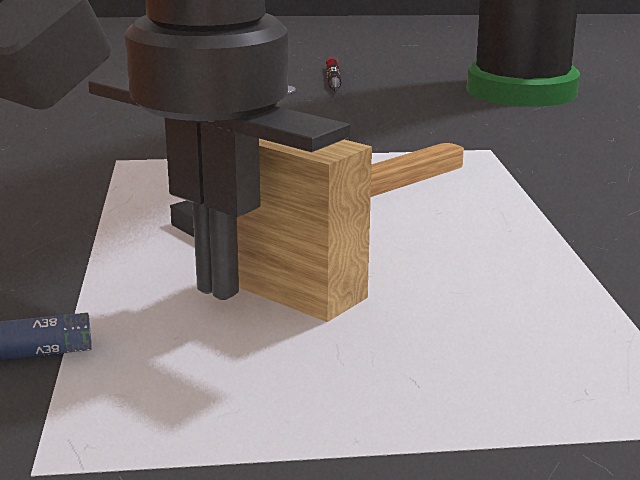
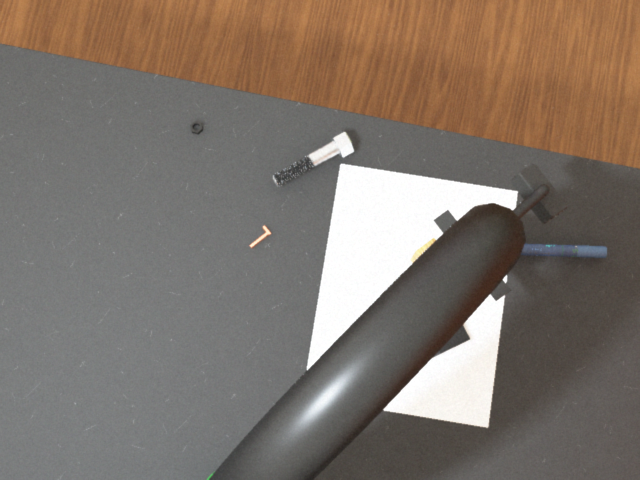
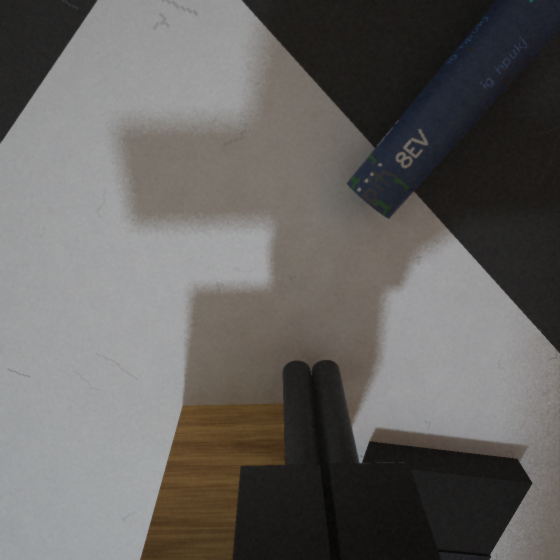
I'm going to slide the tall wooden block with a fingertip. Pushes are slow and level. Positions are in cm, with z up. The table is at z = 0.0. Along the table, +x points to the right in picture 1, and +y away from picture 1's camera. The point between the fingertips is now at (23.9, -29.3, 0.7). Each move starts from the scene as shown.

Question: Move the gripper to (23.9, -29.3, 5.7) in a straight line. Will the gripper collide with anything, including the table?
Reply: No.

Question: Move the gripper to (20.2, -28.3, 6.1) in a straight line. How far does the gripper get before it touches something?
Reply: All the way

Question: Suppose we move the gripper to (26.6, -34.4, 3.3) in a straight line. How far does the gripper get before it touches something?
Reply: All the way
